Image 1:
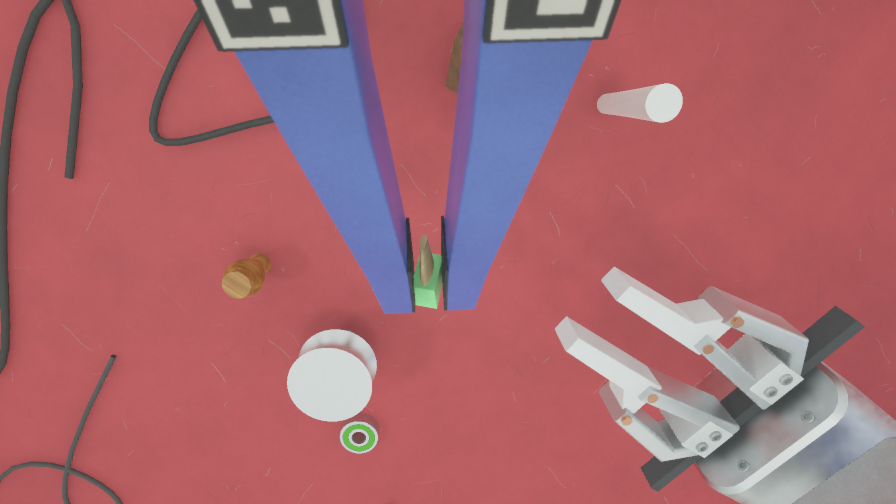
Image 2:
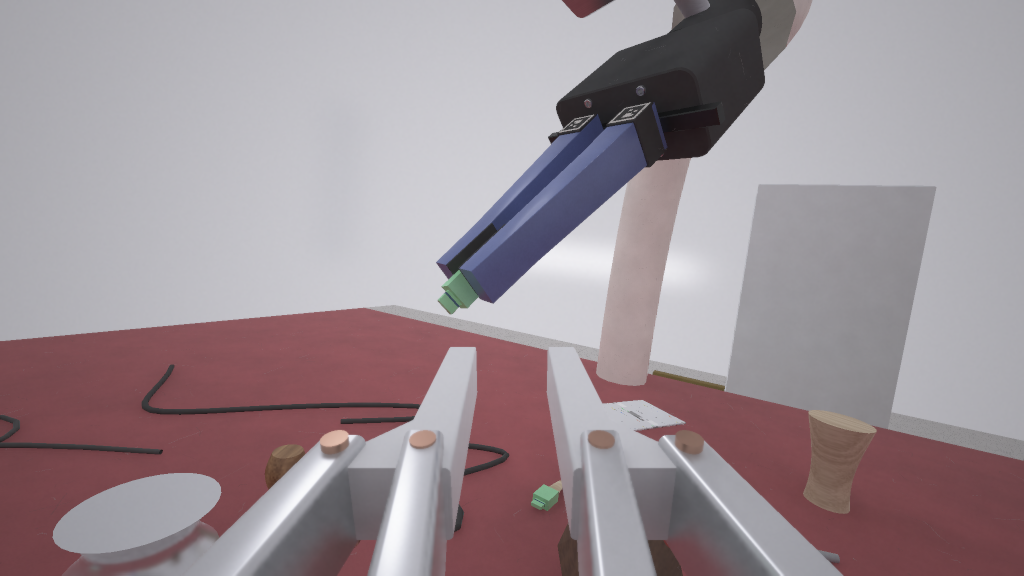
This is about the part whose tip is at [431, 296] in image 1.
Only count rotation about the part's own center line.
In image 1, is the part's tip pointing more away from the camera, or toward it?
away

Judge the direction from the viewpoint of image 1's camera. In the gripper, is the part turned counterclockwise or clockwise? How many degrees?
clockwise, 15 deg

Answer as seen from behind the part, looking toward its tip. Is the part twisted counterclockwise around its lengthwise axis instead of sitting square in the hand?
no
